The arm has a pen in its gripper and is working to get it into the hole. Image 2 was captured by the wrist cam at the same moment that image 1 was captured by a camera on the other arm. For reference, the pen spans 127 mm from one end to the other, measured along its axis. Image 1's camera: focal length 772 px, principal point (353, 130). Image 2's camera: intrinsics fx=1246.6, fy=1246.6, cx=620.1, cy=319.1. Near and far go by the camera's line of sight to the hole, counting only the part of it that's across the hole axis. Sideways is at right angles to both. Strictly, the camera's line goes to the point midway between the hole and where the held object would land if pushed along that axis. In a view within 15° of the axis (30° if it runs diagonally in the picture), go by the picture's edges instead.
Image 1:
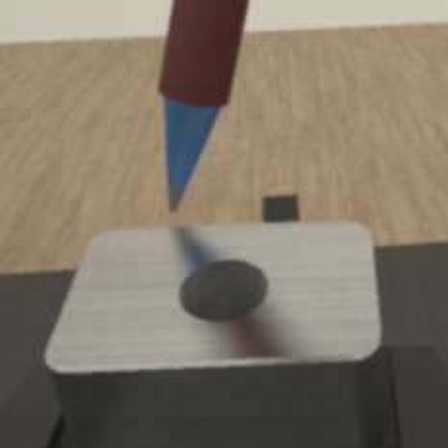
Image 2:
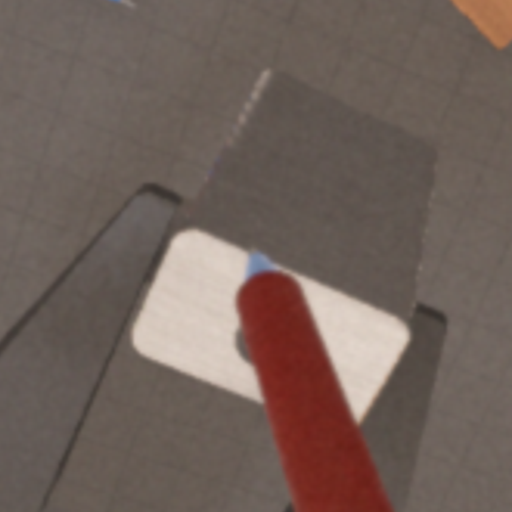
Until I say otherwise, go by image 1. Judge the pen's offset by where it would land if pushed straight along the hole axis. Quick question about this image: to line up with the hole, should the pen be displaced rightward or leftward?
It should be displaced rightward.
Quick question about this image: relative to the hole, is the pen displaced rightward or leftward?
It's displaced leftward.
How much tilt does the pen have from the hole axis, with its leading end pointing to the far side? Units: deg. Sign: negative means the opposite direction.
-8.9
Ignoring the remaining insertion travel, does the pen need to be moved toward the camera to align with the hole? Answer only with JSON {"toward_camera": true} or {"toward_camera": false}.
{"toward_camera": true}
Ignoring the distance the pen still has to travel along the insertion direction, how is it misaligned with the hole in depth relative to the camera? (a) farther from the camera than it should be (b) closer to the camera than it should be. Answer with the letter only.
a
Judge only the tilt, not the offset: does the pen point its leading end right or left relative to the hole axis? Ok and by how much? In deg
17.5° left
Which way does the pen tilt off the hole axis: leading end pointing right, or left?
Left
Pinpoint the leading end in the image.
(172, 211)
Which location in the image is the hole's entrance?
(223, 289)
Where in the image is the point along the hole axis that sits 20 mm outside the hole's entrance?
(207, 165)
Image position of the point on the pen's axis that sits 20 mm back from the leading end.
(195, 87)
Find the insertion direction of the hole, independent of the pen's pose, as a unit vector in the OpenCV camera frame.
[0.01, 0.85, 0.52]
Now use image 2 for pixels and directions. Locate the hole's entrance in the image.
(269, 343)
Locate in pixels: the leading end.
(252, 250)
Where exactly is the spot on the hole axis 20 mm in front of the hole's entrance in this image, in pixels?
(246, 412)
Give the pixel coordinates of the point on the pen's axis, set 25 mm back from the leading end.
(276, 319)
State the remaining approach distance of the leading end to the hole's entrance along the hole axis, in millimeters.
1.1 mm
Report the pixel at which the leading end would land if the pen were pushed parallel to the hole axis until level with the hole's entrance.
(253, 246)
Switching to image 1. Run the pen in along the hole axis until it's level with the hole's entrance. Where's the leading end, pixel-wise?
(173, 217)
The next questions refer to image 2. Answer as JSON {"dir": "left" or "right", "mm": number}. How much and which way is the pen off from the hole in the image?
{"dir": "left", "mm": 7.8}
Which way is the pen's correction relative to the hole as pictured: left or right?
Right
